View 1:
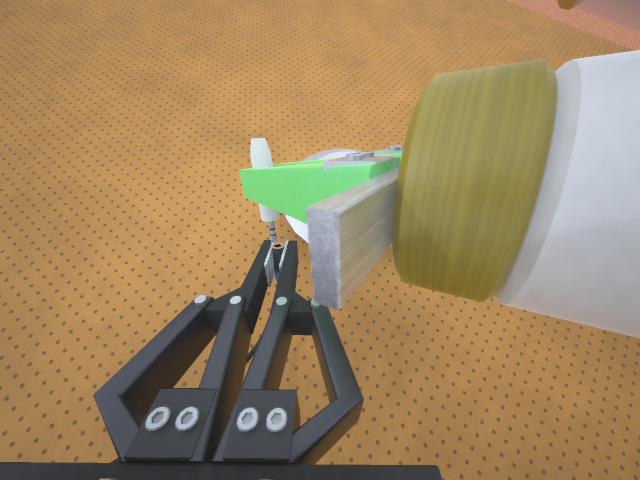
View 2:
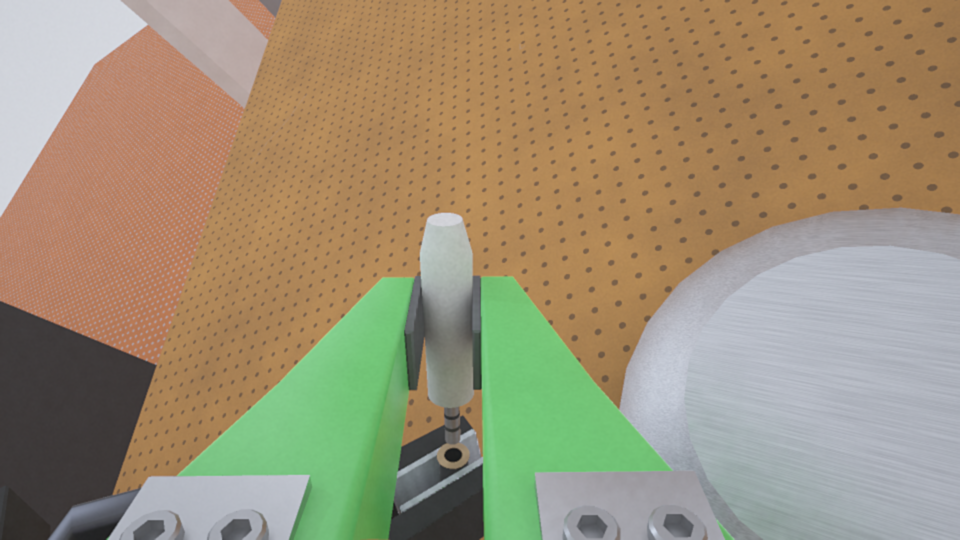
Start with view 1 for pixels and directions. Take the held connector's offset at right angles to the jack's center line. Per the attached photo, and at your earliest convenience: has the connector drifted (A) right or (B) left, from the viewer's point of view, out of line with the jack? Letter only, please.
B
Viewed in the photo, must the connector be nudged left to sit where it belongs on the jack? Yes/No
No
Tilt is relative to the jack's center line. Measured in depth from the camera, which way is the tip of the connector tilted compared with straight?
Toward the camera
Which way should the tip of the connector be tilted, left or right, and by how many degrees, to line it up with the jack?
Left, 3 degrees
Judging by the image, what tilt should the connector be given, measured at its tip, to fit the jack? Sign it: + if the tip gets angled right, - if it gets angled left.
-3°
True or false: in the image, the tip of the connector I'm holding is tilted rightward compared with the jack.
True
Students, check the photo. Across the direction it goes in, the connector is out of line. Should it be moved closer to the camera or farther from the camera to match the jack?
Closer
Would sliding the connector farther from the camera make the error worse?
Yes
